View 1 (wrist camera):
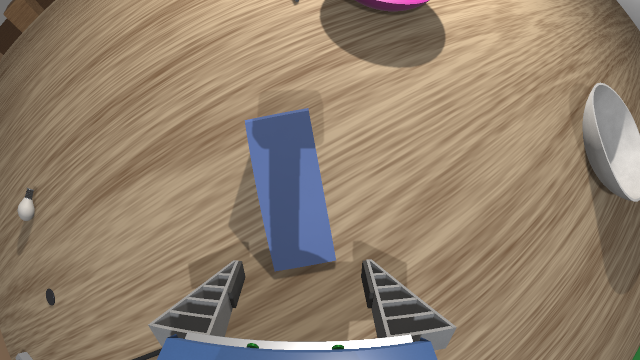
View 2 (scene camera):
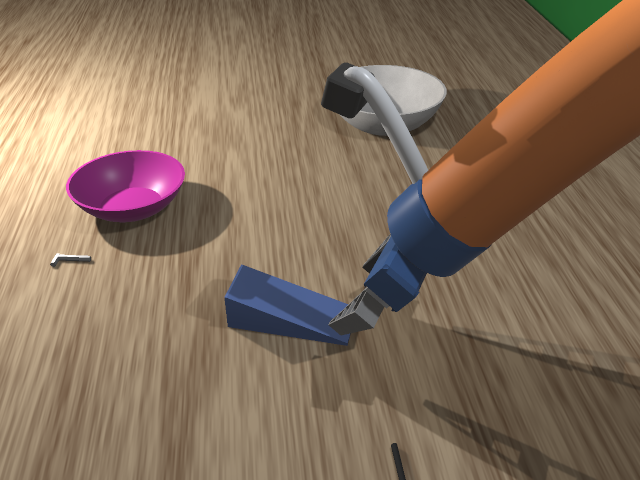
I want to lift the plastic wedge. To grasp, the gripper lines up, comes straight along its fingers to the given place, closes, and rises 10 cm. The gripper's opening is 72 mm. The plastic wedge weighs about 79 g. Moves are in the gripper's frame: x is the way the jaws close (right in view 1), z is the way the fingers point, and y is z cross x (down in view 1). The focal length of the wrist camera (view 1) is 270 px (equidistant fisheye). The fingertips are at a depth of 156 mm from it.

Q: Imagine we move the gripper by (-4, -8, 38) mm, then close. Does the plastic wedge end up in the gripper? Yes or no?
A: Yes

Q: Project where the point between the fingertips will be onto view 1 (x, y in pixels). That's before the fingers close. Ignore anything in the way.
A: (297, 226)

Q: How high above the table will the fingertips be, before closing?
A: 8 mm
